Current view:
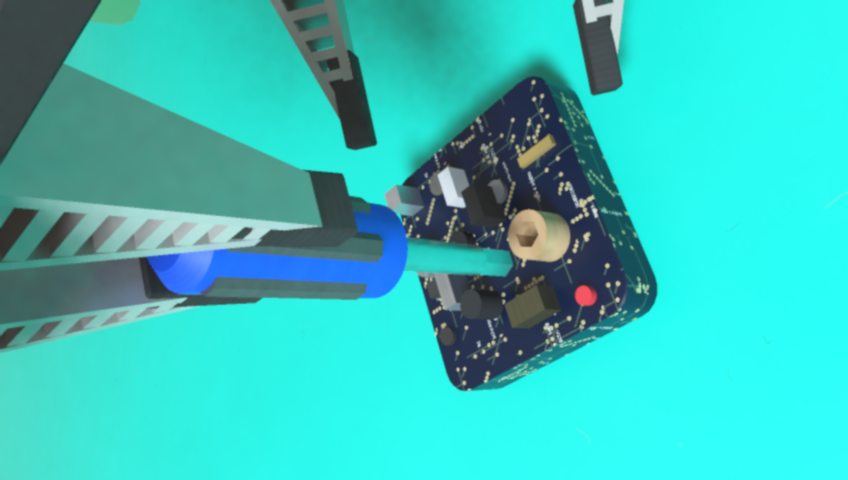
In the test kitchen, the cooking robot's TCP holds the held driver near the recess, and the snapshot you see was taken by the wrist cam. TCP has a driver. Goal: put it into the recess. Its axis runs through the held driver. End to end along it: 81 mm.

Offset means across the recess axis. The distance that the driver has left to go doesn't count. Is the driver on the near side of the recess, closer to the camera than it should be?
Yes
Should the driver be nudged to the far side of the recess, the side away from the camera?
Yes
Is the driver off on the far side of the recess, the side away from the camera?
No
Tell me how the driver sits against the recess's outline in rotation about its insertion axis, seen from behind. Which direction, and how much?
Clockwise, 5 degrees
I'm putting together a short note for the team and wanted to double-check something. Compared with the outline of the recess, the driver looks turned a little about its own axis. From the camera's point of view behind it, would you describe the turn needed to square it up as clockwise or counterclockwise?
Counterclockwise
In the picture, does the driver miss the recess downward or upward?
It misses downward in the picture.
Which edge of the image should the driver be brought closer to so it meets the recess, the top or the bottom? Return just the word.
top
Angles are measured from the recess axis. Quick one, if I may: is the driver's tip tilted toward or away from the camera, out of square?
Away
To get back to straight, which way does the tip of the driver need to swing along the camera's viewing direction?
Toward the camera
